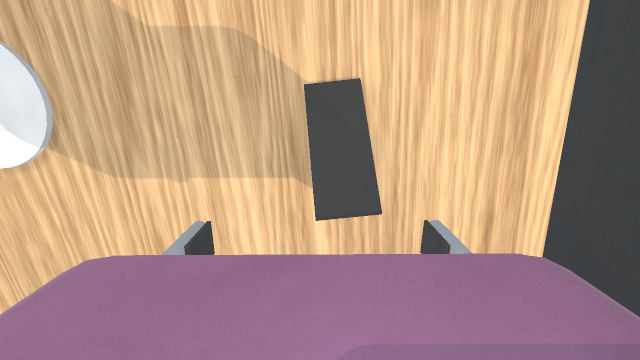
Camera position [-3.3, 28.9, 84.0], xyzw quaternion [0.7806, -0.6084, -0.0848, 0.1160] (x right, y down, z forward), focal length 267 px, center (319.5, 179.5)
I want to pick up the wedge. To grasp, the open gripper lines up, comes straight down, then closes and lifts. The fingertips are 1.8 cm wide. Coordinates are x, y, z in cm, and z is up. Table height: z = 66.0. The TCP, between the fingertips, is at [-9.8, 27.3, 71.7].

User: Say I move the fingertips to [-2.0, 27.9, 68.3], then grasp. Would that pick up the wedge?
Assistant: No.

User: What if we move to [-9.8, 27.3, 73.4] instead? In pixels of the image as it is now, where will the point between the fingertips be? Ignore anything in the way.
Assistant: [318, 254]

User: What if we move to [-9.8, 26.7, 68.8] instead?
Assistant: [327, 215]

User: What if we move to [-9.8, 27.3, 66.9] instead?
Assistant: [317, 202]

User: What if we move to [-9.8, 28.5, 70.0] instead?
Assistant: [297, 217]

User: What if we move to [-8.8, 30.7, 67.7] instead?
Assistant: [269, 181]

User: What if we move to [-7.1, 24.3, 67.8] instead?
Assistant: [374, 180]
